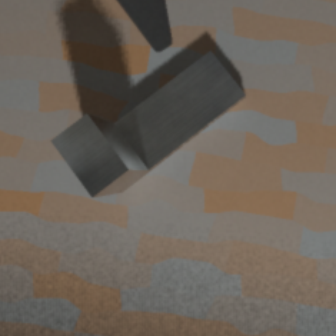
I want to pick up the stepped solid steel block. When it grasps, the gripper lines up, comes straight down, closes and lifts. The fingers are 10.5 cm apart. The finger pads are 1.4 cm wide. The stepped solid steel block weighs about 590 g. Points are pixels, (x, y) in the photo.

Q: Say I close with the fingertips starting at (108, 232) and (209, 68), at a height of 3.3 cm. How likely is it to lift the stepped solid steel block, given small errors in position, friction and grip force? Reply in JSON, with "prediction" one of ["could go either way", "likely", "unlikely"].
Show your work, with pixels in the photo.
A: Way in: clear.
The fingers overlap it by 2.9 cm from their tips.
They only catch its edge, so the first finger pushes it aside.
Answer: {"prediction": "unlikely"}
